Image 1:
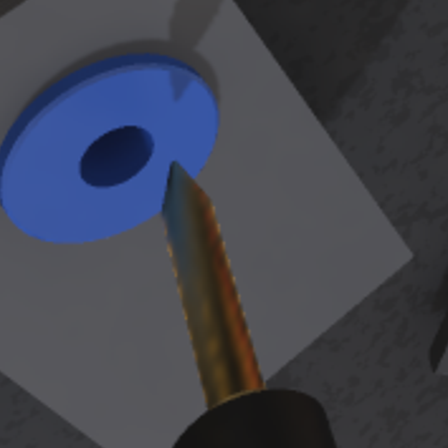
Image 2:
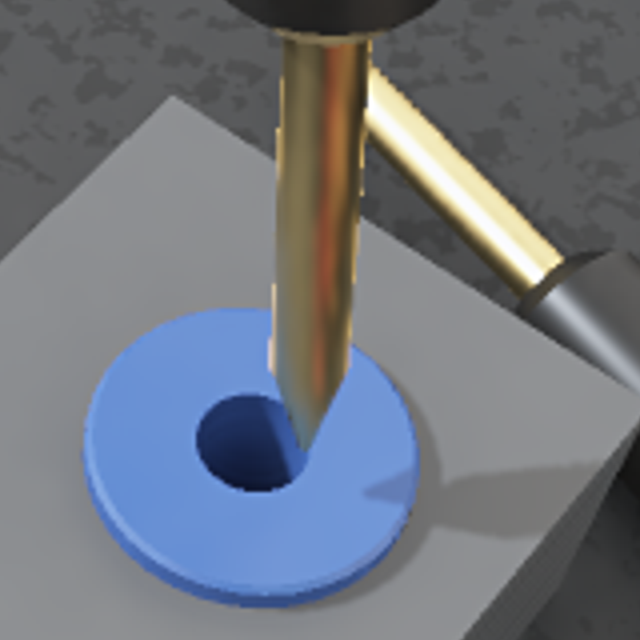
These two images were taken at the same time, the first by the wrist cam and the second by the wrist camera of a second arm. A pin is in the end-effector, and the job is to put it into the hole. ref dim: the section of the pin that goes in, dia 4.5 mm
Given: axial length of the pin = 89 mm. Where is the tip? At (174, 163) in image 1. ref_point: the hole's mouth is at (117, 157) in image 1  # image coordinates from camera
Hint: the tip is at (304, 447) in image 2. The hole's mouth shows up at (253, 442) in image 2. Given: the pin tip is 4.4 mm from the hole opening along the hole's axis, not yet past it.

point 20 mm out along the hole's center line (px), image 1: (211, 289)
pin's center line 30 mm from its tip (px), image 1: (238, 405)
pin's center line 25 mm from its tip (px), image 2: (323, 111)
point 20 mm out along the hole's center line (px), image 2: (301, 255)
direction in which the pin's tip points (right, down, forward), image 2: [0.07, 0.72, 0.69]
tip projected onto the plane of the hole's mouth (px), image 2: (294, 484)
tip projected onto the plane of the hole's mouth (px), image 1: (154, 136)
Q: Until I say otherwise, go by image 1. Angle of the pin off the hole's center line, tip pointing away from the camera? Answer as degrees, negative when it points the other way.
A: 6.8
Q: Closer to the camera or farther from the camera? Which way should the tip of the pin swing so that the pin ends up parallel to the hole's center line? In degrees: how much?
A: closer, 6.8°
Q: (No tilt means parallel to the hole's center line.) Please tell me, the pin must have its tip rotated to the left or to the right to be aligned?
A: To the left.
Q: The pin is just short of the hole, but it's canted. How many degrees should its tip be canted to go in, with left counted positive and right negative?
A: +13.4°
